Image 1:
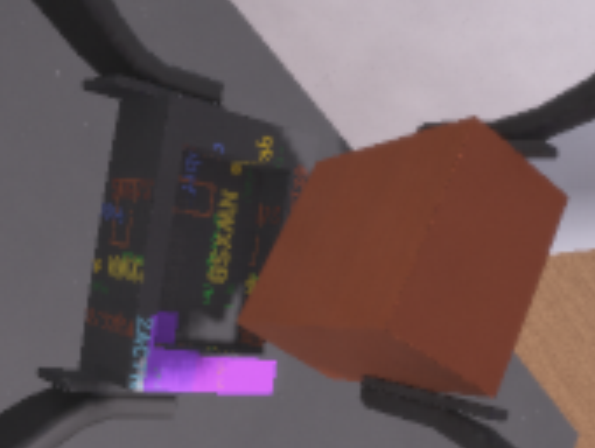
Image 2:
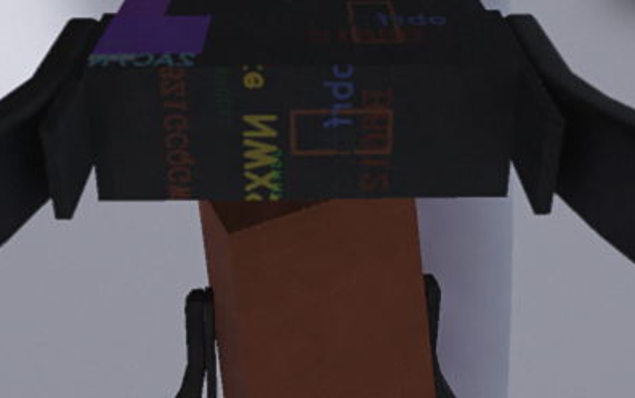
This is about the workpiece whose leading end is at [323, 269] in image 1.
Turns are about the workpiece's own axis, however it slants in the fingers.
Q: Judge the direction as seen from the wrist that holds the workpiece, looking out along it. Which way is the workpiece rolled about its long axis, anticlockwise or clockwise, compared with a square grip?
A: clockwise
